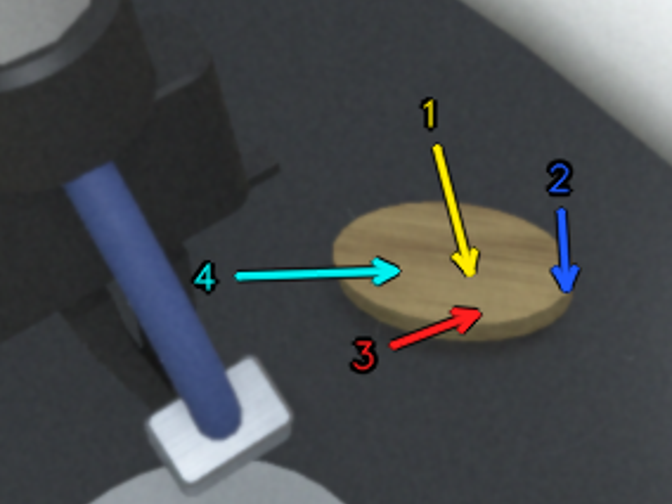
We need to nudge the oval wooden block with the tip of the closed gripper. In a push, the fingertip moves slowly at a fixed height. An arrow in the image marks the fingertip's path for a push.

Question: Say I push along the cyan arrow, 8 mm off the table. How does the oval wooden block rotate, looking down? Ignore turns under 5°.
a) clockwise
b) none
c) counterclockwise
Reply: b
